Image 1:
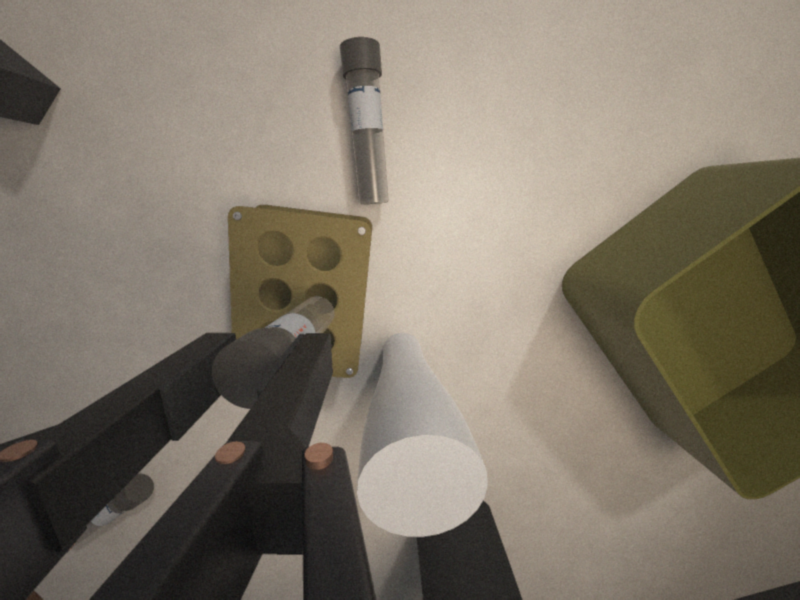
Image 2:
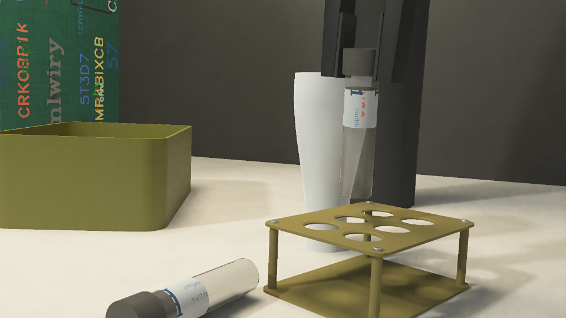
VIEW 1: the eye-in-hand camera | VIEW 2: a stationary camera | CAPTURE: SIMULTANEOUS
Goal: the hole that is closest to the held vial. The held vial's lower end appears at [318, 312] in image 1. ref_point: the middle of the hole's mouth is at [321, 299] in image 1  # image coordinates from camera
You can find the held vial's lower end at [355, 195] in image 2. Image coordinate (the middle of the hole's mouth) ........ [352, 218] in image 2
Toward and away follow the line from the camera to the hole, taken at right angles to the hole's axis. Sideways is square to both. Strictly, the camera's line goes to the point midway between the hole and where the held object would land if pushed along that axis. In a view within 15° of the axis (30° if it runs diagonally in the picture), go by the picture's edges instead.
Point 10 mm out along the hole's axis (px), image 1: [318, 305]
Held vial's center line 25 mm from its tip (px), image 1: [305, 324]
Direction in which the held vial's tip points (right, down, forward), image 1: [0.00, -0.19, 0.98]
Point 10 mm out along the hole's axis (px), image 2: [353, 201]
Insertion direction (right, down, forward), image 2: [-0.04, 0.99, 0.12]
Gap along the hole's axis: 13 mm
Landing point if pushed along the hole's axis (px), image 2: [354, 217]
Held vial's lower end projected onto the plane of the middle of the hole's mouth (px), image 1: [322, 304]
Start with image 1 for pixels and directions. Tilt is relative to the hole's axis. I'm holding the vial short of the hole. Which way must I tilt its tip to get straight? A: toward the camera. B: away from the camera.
A
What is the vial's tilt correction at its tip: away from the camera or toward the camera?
The tip needs 4° toward the camera.
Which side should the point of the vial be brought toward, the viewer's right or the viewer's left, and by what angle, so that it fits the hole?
The viewer's left, 7°
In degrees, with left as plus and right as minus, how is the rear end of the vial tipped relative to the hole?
+7°
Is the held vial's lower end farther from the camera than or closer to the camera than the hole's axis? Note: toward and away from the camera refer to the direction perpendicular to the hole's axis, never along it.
Farther
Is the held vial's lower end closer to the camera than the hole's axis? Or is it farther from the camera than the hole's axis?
Farther
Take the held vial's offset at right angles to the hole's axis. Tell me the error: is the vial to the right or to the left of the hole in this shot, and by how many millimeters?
To the right, 2 millimeters
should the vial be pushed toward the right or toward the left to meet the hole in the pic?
toward the left
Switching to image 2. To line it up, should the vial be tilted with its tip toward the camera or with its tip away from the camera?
Tilt it 8° with its tip toward the camera.
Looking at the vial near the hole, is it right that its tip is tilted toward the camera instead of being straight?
No
